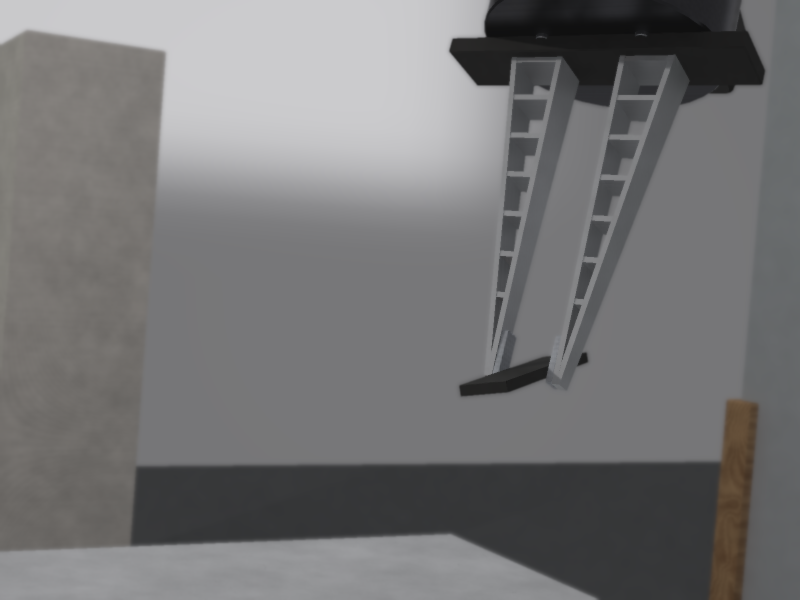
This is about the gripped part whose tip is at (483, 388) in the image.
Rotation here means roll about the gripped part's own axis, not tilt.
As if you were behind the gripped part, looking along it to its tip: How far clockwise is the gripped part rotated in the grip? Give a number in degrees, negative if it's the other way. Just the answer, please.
12

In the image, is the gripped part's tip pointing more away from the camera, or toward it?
toward

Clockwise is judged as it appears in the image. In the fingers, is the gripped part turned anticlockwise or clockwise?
anticlockwise
